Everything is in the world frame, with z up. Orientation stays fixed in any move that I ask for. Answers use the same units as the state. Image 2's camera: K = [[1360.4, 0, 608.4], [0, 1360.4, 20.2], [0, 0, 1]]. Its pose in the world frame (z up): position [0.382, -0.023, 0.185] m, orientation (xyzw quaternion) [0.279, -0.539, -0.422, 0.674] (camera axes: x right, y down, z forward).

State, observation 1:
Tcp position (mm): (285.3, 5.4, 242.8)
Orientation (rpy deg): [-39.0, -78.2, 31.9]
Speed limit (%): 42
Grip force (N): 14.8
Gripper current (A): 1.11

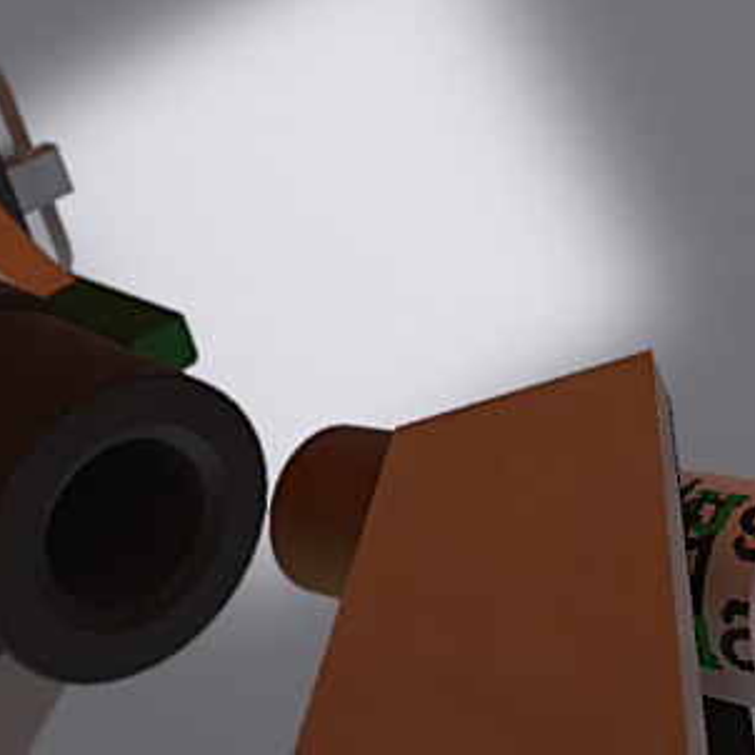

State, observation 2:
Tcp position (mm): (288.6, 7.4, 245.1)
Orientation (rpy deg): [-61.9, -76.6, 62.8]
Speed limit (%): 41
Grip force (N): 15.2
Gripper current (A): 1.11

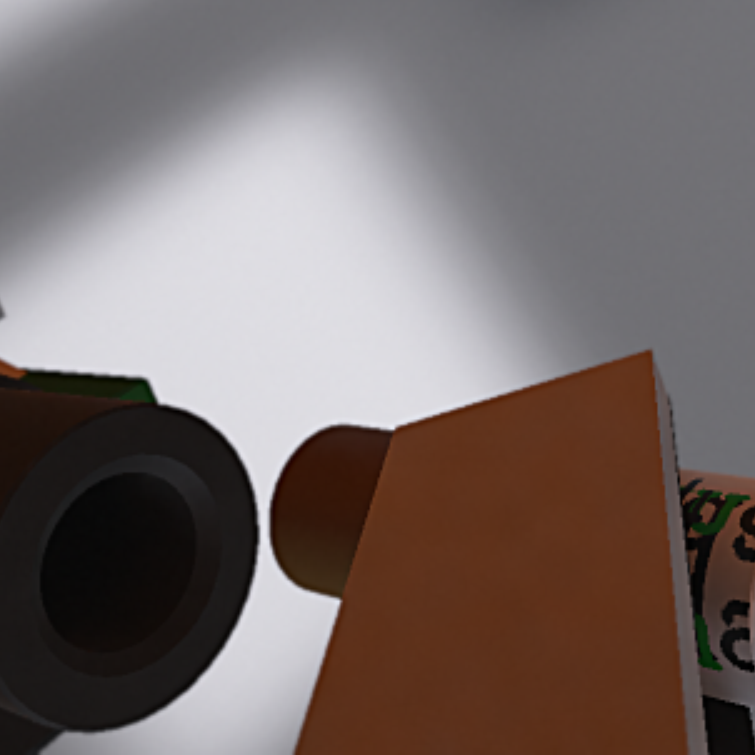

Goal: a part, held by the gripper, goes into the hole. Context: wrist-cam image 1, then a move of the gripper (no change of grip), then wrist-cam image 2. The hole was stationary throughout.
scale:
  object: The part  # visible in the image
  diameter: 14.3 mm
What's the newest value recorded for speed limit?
41%
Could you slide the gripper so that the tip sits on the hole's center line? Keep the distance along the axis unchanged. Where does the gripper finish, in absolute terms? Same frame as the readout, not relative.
(297.1, 14.1, 243.1)
